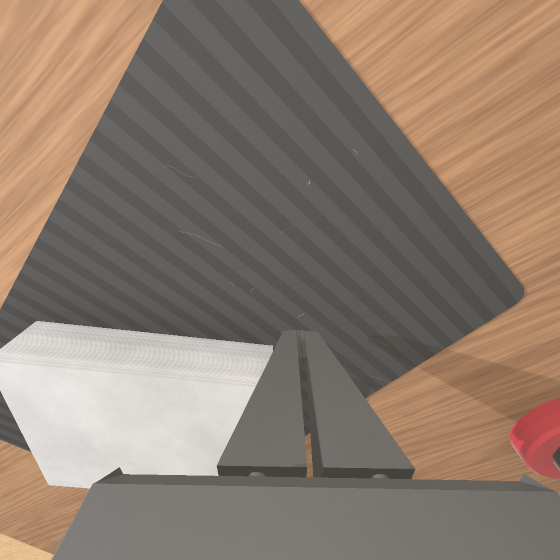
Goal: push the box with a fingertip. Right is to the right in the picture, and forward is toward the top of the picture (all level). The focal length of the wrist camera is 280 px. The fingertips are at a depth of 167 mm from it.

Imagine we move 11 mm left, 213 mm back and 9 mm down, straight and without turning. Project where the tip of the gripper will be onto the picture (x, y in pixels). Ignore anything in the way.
(281, 498)

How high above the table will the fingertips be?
21 mm

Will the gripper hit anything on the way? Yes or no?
No
